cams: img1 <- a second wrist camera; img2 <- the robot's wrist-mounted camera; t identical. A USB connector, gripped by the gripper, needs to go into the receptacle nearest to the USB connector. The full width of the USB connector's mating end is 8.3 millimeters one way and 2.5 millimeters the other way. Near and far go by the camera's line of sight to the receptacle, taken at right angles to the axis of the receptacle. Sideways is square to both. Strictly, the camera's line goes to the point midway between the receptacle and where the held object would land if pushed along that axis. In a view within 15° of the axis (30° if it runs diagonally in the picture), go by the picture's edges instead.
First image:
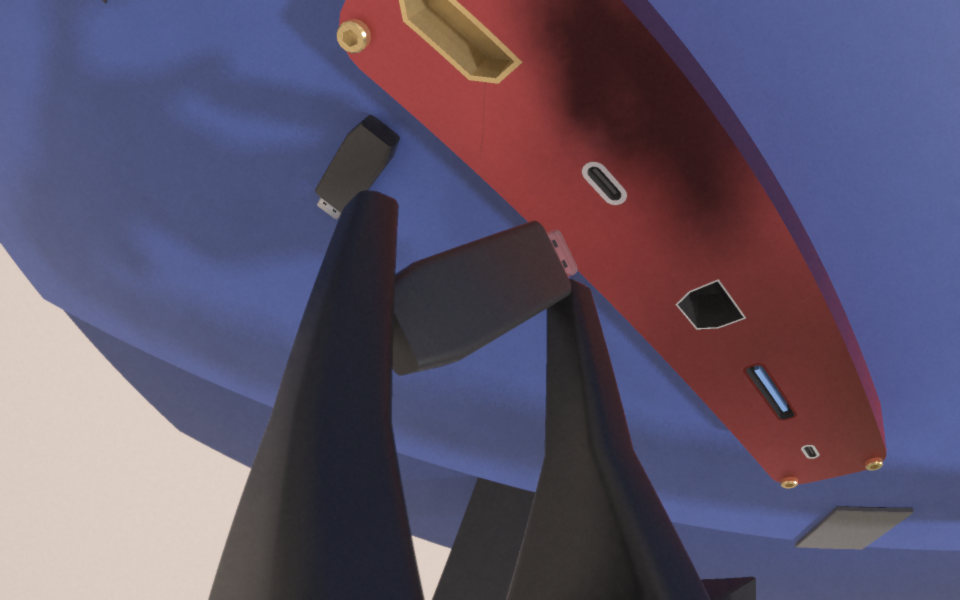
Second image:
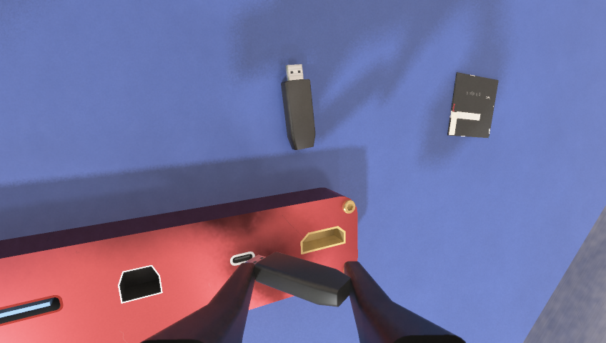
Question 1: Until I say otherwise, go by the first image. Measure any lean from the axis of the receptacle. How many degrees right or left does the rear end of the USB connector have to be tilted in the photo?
23.9° right.
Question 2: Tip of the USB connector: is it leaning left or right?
Right.
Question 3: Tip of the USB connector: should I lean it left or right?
Left.
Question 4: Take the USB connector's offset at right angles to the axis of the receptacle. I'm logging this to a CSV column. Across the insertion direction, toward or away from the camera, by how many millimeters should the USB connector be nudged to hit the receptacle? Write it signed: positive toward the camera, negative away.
4.9
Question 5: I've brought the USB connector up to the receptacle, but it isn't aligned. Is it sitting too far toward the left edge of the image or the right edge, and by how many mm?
The left edge, 3.8 mm
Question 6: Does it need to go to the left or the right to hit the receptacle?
right
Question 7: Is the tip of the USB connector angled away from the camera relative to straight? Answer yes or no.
yes
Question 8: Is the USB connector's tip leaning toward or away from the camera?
It's leaning away from the camera.
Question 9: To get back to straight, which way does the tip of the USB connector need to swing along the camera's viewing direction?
Toward the camera
